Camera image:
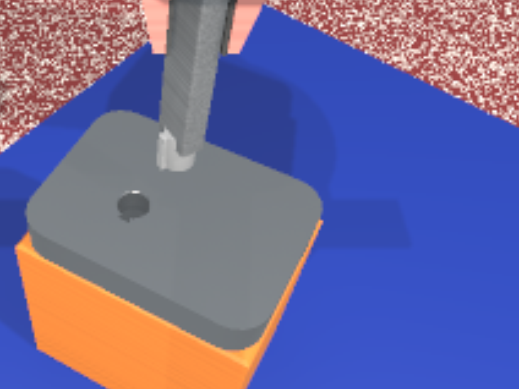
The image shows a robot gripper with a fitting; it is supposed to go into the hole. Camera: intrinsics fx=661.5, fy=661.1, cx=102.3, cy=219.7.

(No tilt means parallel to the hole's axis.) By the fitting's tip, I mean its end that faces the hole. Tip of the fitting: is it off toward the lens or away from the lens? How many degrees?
Away from the lens, 2°
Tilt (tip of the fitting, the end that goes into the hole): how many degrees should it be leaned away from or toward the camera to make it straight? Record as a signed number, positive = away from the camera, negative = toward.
-2°
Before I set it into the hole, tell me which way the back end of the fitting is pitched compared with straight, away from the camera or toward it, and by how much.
Toward the camera by 2°
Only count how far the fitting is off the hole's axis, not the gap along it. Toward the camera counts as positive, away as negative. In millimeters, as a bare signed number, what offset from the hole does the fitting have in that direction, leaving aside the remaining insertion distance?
2
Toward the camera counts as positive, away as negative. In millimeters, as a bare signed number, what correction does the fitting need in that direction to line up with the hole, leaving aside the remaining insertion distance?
-2
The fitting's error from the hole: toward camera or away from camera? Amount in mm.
Toward camera, 2 mm.
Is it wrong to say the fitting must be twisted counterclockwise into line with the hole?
No
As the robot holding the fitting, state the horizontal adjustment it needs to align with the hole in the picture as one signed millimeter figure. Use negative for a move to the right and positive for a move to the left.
+10 mm
